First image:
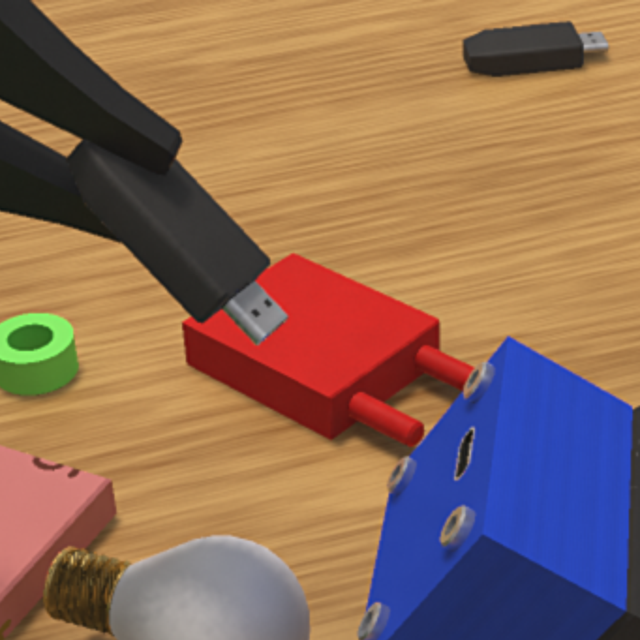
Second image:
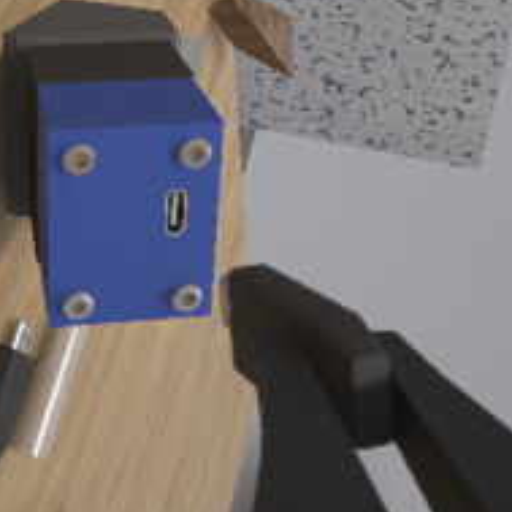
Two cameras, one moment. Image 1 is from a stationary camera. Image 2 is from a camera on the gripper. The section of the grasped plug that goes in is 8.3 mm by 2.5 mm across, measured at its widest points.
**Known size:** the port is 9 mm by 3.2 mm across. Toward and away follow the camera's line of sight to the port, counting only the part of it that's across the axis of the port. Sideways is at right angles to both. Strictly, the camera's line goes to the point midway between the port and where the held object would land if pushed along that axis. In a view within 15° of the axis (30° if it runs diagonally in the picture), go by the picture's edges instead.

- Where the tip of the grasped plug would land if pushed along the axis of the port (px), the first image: (467, 438)

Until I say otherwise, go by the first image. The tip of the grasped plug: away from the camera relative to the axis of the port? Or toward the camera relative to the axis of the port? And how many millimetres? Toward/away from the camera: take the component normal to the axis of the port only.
Away, 2.6 mm

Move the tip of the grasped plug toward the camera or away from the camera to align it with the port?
Toward

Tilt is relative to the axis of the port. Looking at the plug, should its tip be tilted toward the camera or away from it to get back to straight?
away
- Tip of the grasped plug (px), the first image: (273, 331)
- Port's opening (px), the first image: (464, 453)
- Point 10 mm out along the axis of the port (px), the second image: (189, 242)
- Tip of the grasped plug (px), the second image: (227, 300)
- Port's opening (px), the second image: (175, 212)
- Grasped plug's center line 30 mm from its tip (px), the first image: (117, 166)
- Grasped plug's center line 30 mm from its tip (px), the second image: (346, 383)
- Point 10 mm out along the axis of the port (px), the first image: (401, 419)
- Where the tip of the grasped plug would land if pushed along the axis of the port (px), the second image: (176, 196)

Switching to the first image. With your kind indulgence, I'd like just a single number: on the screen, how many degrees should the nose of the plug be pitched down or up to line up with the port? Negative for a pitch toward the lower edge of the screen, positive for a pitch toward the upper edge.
+18°

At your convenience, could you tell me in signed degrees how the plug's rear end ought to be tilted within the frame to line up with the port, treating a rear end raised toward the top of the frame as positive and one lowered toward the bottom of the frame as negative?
-18°
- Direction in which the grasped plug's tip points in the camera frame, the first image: [0.69, 0.73, 0.02]

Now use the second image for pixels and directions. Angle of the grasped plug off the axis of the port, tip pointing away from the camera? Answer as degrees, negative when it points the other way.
14

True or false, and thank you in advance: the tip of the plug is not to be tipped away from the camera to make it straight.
True
